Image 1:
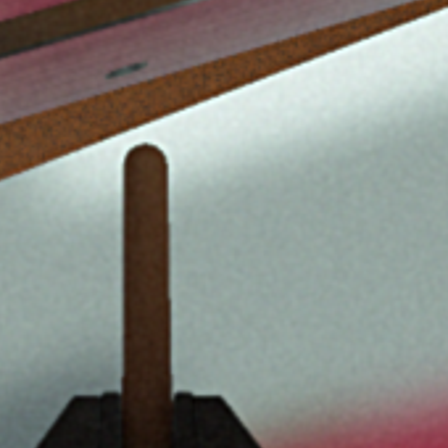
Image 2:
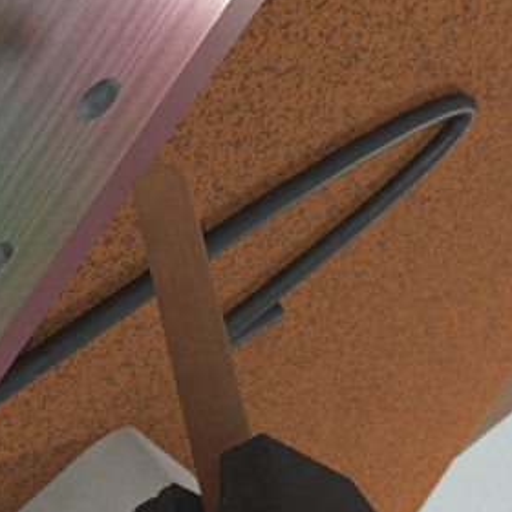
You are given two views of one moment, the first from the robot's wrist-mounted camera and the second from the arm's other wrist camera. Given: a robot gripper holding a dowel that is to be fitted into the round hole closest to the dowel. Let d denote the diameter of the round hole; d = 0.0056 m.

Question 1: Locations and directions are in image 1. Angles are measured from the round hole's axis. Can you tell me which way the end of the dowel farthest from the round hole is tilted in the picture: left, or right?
Left
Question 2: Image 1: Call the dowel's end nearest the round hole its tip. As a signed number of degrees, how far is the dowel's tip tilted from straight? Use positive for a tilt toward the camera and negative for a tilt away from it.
-23.4°
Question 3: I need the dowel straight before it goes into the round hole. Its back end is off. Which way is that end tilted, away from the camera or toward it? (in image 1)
Toward the camera.
